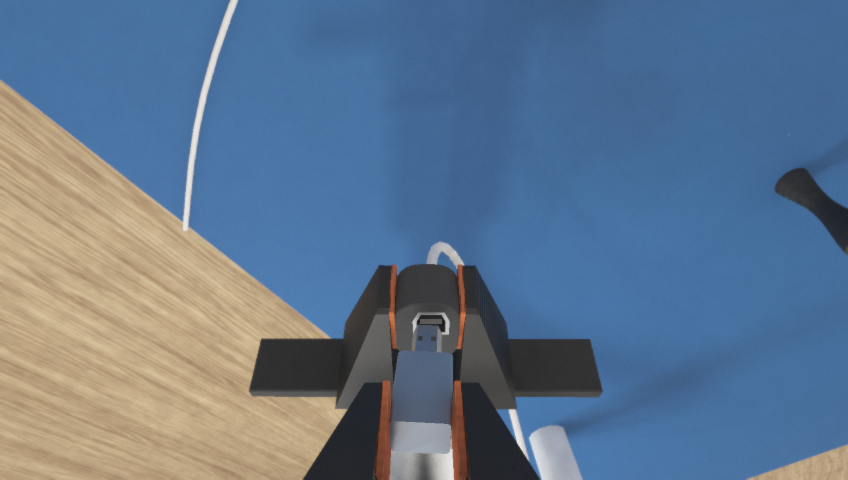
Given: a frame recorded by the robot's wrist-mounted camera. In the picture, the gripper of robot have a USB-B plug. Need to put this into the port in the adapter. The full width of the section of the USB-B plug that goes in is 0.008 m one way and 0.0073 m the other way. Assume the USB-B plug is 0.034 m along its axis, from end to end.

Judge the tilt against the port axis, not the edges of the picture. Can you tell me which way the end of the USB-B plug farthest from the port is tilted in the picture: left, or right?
Left
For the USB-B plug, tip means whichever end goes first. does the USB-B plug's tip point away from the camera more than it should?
yes
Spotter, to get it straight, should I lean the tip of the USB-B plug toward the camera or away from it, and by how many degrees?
Toward the camera, 10°
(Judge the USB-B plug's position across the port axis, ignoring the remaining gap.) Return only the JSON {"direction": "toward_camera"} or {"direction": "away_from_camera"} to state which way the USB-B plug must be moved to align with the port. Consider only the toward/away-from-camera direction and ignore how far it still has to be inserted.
{"direction": "away_from_camera"}
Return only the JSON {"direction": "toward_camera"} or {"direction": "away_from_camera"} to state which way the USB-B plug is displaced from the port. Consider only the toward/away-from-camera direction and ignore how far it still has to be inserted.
{"direction": "toward_camera"}
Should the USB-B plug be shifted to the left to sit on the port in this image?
No
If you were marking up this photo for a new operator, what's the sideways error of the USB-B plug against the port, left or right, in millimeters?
Left, 1.0 mm
